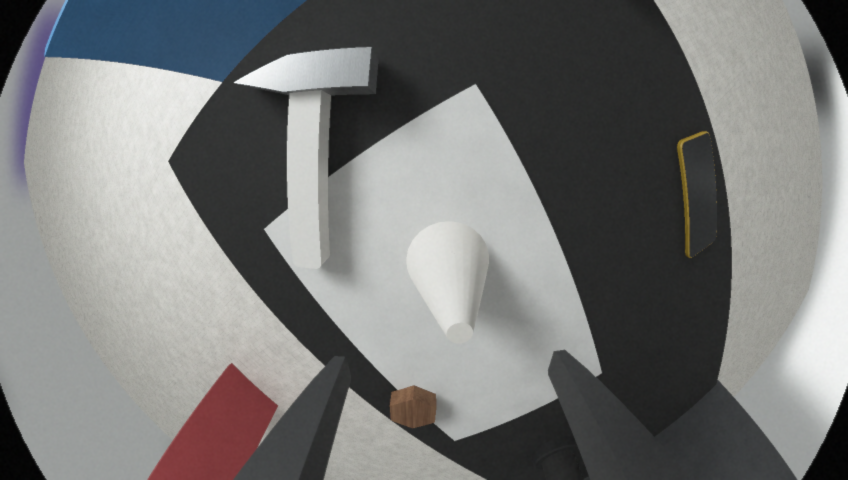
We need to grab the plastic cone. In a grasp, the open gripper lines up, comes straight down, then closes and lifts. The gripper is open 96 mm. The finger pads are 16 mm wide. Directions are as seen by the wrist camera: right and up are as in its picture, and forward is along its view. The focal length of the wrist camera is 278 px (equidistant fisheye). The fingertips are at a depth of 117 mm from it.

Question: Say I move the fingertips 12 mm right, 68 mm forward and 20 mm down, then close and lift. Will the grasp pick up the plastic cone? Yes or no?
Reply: No
